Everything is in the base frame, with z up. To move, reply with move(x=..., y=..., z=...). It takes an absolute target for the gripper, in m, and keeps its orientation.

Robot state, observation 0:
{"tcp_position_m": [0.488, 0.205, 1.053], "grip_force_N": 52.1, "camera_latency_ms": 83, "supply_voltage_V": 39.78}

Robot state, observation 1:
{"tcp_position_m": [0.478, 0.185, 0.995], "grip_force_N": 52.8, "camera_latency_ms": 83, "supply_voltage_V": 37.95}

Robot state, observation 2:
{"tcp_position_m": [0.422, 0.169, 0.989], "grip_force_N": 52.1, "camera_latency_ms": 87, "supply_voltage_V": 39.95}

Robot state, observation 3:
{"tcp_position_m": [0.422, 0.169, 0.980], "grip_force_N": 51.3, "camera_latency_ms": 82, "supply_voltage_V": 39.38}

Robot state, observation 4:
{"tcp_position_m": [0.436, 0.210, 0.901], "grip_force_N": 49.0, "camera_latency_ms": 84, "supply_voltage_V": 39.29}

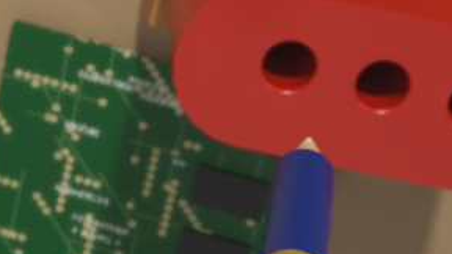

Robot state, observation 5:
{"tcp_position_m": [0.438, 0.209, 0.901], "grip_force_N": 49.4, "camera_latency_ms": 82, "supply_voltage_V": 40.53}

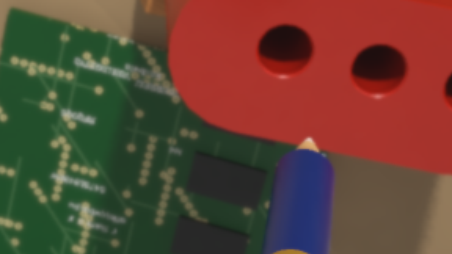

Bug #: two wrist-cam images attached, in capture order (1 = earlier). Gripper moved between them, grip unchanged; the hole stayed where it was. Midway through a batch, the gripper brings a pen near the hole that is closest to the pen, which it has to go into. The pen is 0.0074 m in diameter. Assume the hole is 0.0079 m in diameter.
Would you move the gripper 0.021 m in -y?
move(x=0.438, y=0.188, z=0.901)

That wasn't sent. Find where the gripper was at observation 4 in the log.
[0.436, 0.210, 0.901]
